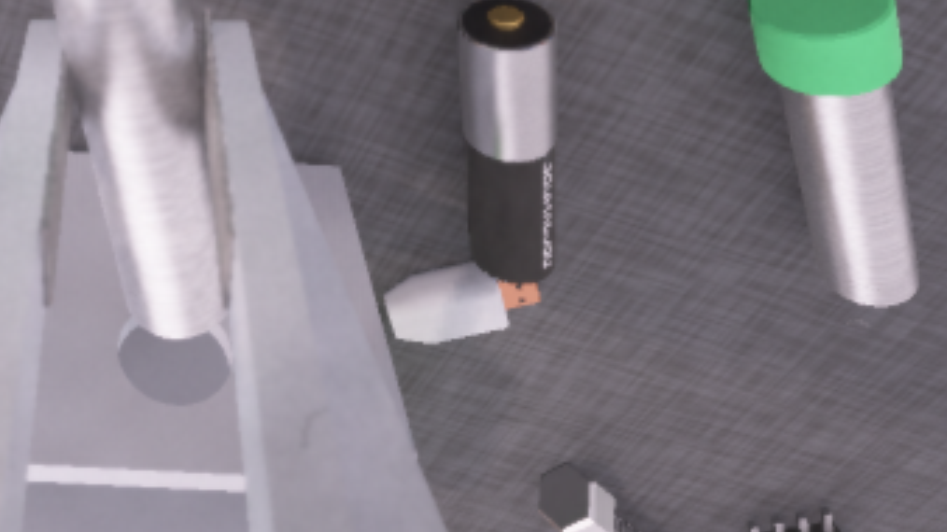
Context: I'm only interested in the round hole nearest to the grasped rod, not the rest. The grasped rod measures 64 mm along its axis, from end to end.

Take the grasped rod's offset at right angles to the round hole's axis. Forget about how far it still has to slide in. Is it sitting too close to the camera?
Yes
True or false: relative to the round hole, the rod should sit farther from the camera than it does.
True
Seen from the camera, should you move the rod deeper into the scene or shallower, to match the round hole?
Deeper
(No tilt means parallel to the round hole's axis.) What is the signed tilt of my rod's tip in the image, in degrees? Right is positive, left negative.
13.1°
